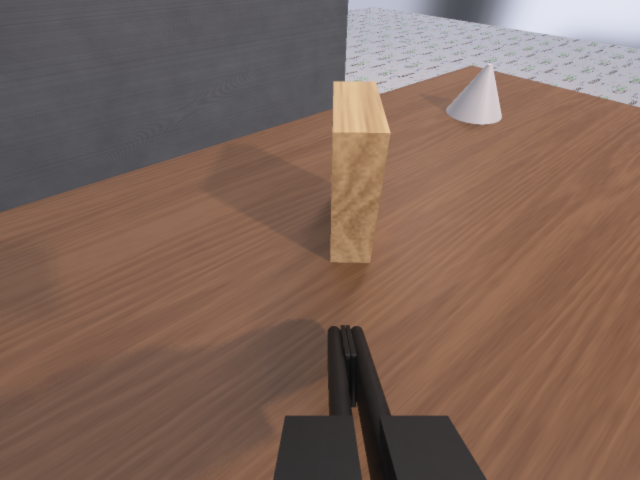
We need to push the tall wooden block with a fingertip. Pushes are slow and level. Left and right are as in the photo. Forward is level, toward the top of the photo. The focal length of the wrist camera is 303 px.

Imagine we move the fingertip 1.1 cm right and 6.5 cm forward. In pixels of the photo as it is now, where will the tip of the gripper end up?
(355, 246)

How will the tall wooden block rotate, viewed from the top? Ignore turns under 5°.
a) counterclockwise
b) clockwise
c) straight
c
